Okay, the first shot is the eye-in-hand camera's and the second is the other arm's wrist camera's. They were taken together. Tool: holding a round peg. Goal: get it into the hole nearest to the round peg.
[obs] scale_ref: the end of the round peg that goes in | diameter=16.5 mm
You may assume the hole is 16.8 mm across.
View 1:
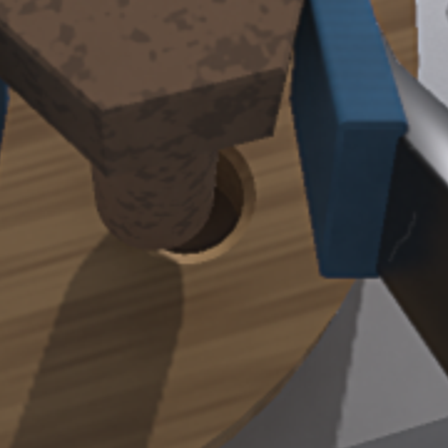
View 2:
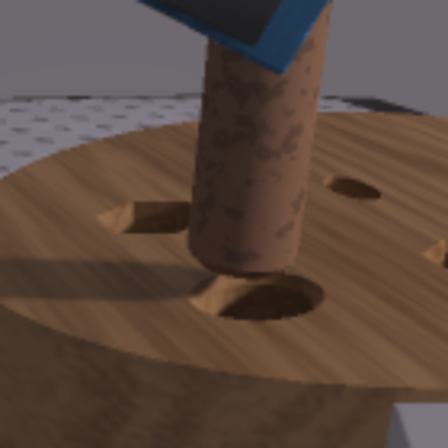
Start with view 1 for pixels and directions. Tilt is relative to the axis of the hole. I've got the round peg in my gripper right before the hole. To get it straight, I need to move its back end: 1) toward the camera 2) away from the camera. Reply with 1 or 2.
1

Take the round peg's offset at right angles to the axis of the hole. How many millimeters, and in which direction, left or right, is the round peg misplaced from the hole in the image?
4.6 mm, left

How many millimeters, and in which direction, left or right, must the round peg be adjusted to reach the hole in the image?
4.6 mm, right

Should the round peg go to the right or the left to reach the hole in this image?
The right

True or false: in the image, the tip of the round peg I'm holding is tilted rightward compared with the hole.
False

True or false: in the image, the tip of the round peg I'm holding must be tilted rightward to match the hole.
True

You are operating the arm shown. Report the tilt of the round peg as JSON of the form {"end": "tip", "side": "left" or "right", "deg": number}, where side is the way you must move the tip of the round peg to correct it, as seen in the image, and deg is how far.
{"end": "tip", "side": "right", "deg": 3}

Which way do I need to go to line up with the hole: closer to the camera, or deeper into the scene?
Deeper into the scene.

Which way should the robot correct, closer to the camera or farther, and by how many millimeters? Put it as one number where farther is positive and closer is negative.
+1.3 mm

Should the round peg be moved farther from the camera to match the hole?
Yes
